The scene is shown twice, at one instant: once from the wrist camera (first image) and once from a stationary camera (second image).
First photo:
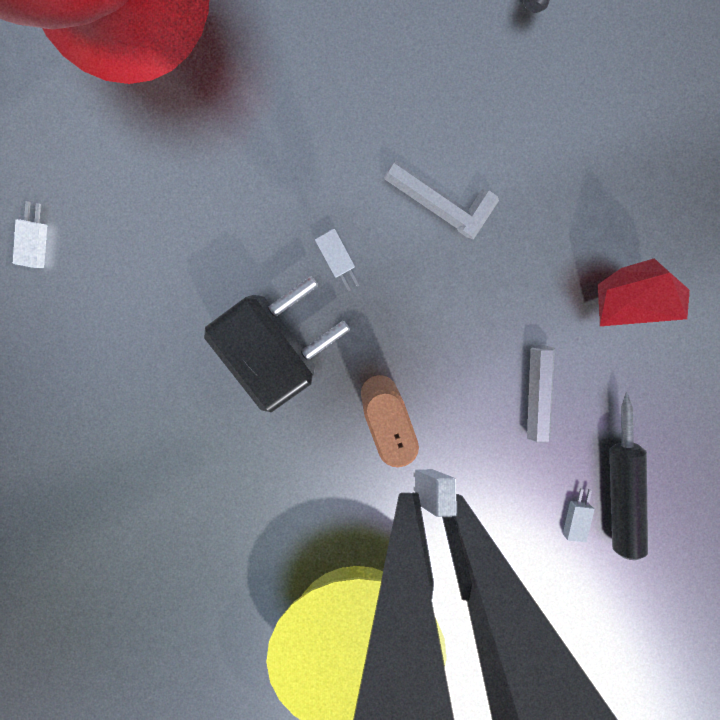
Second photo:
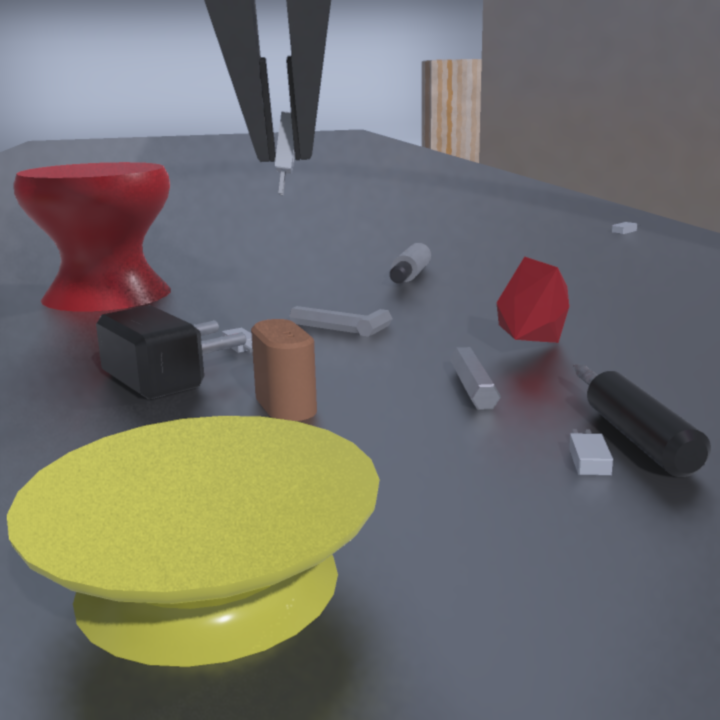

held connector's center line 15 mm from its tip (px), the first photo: [435, 491]
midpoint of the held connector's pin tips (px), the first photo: [415, 481]

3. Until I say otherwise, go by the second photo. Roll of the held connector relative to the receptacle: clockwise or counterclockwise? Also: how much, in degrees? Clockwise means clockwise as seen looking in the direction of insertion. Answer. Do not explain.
21° clockwise
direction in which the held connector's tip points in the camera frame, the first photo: [-0.19, 0.09, 0.98]
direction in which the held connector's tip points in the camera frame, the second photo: [-0.12, 0.99, 0.05]

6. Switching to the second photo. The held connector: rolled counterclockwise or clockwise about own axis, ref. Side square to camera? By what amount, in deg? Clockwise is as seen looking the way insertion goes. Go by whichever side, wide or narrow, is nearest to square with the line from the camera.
Unclear from this view: probably between 10° clockwise and 19° counterclockwise. I'd look again from closer, or from another side.
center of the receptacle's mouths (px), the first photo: [398, 440]

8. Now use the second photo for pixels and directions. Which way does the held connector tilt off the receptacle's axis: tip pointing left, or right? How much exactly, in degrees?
10° left
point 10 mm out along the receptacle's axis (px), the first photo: [402, 451]
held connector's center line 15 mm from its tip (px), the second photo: [287, 140]
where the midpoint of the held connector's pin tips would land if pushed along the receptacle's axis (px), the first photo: [397, 430]
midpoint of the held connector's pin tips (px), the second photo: [280, 194]
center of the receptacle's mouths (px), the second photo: [289, 334]
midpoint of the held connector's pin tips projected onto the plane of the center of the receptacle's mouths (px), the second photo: [287, 330]

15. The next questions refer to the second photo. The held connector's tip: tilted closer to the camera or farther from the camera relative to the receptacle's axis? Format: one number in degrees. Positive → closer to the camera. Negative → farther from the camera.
+16

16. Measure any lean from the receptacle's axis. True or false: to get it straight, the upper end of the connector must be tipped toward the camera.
True

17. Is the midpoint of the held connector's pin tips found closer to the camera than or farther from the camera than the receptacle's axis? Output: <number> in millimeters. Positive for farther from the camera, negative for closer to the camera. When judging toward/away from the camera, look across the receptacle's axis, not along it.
+3.8

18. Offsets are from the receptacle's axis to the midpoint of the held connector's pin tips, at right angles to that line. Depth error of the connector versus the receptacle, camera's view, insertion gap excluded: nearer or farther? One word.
farther
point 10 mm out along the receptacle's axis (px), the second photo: [287, 301]
